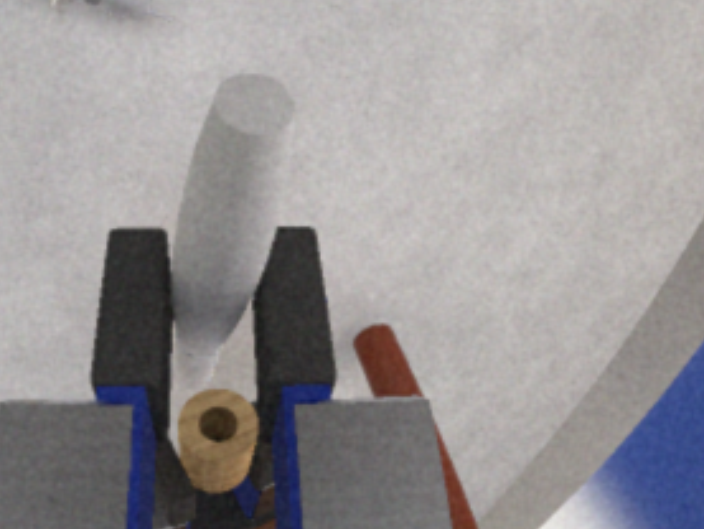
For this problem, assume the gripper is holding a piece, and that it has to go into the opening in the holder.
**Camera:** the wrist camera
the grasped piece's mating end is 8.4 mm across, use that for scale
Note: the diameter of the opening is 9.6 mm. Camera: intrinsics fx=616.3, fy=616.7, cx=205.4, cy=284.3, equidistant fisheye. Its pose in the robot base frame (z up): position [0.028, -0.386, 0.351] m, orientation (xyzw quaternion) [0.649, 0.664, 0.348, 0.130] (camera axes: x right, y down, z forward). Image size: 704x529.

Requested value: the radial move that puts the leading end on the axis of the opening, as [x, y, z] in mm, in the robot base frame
[-0.7, 6.3, 1.6]
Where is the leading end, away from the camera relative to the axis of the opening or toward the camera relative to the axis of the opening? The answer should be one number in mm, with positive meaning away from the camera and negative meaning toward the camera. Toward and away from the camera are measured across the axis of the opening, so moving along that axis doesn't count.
-1
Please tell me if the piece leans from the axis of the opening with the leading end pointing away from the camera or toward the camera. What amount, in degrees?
Away, 13°
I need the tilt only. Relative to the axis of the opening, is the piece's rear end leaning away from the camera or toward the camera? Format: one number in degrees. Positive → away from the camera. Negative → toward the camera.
-13
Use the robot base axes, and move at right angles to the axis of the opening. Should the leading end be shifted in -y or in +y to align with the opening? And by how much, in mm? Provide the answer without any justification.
+y, 6 mm
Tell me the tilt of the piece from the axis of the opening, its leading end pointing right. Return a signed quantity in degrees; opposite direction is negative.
-4
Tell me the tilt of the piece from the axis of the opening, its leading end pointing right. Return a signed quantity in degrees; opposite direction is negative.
-4
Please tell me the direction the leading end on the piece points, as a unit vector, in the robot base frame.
[0.89, 0.15, -0.43]
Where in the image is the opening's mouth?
(218, 424)
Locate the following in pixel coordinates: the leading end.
(192, 370)
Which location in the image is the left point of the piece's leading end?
(172, 368)
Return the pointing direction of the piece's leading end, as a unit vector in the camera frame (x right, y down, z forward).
[-0.08, 0.40, 0.91]
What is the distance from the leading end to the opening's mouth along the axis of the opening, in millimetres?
27 mm
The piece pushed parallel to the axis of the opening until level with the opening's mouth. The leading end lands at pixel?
(191, 424)
